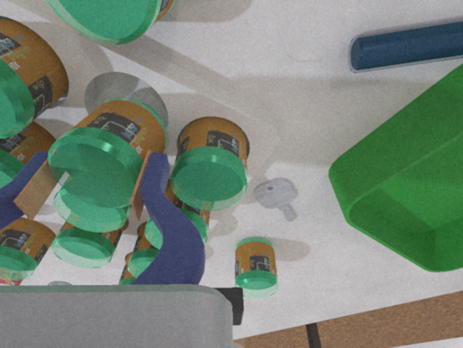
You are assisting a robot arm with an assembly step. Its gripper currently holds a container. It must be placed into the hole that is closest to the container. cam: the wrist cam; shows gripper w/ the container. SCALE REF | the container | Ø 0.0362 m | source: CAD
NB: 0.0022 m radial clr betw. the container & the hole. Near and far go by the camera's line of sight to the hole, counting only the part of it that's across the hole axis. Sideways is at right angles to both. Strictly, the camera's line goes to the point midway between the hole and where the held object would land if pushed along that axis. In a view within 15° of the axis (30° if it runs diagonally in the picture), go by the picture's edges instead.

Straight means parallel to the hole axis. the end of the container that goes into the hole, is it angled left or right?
right
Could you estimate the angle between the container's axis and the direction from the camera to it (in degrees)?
38
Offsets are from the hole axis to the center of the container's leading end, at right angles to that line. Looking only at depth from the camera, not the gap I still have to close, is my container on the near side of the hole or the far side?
It's on the far side.
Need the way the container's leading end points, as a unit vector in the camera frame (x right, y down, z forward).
[0.09, -0.61, 0.79]
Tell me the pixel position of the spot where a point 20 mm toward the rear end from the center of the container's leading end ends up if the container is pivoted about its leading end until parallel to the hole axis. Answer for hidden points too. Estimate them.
[120, 153]
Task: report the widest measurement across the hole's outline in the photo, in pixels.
90
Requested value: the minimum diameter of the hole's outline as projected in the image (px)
66
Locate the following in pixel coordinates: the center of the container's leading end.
[134, 129]
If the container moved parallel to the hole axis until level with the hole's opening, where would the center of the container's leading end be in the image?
[135, 127]
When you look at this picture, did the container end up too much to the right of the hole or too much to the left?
right
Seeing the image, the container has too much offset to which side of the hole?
The right
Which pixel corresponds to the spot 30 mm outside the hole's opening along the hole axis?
[103, 148]
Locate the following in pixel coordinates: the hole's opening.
[127, 112]
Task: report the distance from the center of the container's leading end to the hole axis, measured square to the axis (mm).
8.6
